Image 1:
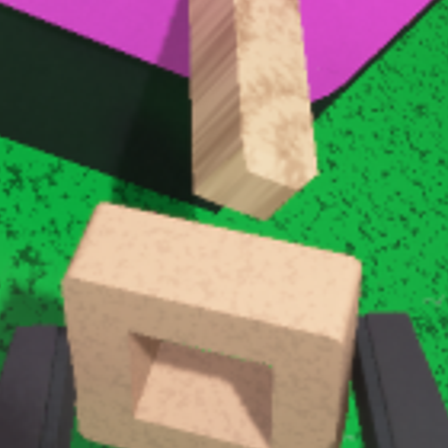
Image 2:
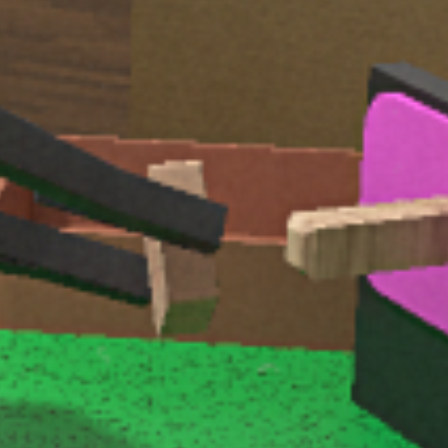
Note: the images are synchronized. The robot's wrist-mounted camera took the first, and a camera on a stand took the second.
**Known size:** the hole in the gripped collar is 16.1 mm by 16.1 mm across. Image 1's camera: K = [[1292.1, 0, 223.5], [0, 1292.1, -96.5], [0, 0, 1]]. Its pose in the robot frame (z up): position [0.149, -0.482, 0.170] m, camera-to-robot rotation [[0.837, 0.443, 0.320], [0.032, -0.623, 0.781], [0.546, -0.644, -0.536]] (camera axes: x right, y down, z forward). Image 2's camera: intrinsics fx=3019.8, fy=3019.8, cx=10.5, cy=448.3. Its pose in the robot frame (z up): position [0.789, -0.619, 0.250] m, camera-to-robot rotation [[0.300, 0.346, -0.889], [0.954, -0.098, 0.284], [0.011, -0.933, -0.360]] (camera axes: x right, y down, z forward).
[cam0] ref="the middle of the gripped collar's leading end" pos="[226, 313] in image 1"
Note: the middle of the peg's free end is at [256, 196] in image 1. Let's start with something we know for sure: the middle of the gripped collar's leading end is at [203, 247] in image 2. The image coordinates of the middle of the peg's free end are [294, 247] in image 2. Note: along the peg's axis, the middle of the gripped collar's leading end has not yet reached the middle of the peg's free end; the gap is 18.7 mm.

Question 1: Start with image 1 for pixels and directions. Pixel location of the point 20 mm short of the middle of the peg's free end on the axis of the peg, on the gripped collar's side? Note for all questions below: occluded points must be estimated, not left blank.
[265, 338]
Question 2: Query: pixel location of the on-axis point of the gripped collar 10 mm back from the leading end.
[202, 387]
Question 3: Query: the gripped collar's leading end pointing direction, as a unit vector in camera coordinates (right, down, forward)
[0.26, -0.57, 0.78]
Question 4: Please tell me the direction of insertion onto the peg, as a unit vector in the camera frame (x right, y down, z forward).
[-0.04, -0.66, 0.75]
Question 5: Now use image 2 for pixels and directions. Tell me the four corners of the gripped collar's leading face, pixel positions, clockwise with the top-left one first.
[201, 158], [219, 298], [206, 333], [188, 199]
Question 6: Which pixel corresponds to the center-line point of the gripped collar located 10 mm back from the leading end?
[156, 252]
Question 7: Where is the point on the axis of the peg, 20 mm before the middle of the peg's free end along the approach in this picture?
[209, 257]
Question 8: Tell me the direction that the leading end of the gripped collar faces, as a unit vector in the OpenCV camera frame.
[0.99, -0.11, 0.05]
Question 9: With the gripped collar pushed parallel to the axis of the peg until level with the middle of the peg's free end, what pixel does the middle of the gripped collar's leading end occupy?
[282, 238]
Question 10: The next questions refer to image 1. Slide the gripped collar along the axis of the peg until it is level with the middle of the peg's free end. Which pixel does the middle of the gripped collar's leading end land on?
[220, 181]
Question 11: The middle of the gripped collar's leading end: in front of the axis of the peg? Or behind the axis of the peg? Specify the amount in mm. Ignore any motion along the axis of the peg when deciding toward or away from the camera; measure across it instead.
In front, 3.6 mm
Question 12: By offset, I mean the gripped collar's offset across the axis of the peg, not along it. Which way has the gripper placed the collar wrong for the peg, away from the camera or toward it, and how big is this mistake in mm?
Toward the camera, 3.6 mm.
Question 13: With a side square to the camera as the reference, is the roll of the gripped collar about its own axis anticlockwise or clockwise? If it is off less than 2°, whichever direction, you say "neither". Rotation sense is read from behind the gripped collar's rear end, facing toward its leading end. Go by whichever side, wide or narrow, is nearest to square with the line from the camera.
Anticlockwise
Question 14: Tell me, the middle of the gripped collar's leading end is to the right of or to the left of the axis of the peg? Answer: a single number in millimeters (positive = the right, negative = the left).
-4.4
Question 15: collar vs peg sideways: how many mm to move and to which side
4.4 mm, right
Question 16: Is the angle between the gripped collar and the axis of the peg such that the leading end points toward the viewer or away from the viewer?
Away
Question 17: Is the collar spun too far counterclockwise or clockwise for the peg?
Counterclockwise
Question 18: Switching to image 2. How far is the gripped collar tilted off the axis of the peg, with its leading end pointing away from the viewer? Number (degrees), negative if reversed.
-18
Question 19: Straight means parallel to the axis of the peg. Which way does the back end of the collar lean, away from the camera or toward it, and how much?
Away from the camera, 18 degrees.
